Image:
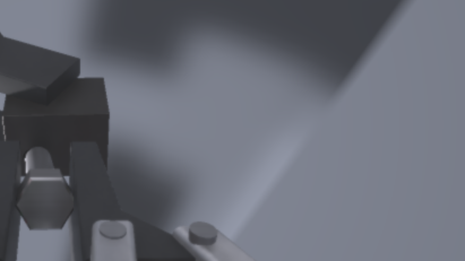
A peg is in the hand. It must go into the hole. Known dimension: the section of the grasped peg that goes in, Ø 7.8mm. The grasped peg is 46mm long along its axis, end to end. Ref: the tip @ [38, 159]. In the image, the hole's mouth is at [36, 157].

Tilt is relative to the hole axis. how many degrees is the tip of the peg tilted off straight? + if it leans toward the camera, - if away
-27°
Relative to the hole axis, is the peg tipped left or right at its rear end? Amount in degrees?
right, 3°
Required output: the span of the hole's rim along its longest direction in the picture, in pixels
26 px
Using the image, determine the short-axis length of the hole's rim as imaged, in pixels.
20 px
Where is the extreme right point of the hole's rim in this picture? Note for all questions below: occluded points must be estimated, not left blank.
[48, 158]
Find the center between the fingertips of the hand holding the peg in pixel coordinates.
[45, 180]
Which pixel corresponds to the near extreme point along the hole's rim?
[36, 147]
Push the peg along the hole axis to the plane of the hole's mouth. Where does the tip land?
[38, 155]
